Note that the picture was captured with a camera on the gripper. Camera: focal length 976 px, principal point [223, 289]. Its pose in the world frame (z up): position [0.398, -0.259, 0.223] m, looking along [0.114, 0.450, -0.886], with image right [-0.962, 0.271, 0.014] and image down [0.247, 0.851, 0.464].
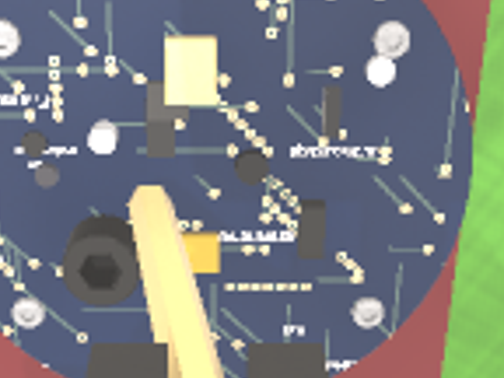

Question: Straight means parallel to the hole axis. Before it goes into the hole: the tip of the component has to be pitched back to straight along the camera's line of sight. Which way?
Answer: Toward the lens
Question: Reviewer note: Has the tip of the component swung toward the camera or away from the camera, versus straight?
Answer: The tip has swung 2° away from the camera.
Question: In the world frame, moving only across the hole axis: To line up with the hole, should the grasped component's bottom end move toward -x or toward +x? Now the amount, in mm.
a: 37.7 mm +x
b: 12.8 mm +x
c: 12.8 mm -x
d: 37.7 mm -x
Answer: b
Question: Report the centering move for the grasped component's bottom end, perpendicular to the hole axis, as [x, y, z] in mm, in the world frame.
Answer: [12.8, 11.1, 0.0]
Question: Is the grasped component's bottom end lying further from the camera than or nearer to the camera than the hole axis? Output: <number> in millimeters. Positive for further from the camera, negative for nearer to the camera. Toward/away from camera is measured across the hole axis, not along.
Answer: -15.8
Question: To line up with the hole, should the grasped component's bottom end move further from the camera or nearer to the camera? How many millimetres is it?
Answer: Further, 15.8 mm
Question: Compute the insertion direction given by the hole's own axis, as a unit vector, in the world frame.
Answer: [0.00, 0.00, -1.00]
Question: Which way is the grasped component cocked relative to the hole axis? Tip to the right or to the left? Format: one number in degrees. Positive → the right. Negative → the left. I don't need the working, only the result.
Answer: -8
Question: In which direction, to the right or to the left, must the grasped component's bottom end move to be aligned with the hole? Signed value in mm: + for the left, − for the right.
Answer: 6.2
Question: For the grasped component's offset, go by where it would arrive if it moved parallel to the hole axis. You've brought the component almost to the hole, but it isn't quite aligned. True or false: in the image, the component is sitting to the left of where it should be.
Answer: False
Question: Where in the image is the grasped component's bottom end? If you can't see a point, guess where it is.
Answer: [149, 202]
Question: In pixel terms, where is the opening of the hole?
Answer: [100, 272]
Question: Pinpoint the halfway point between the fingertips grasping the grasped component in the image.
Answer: [207, 370]
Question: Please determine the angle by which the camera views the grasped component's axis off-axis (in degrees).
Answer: 22°
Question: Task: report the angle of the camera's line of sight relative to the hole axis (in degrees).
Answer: 27°
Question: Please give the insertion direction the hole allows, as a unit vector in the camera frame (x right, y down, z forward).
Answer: [-0.01, -0.46, 0.89]
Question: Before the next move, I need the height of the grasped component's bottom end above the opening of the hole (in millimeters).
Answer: 1.9 mm
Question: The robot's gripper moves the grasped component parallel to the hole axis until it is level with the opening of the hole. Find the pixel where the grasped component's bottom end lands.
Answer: [150, 197]
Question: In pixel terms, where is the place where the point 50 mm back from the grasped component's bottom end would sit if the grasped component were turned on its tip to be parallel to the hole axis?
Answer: [128, 358]
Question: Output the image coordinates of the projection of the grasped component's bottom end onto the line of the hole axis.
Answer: [99, 277]
